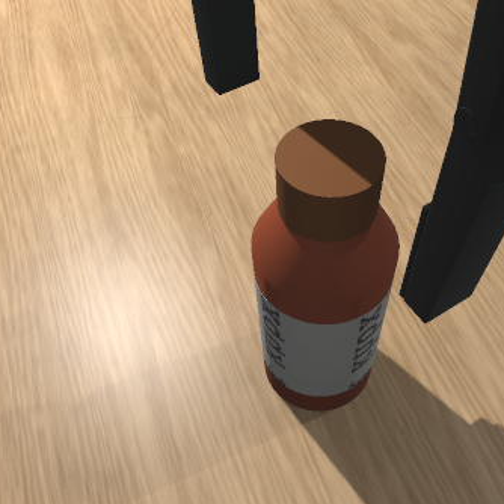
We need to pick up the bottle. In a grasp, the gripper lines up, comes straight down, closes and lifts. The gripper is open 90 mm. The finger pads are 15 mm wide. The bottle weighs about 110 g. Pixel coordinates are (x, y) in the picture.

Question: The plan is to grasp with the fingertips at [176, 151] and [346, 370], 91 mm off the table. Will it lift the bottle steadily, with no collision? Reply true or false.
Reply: false
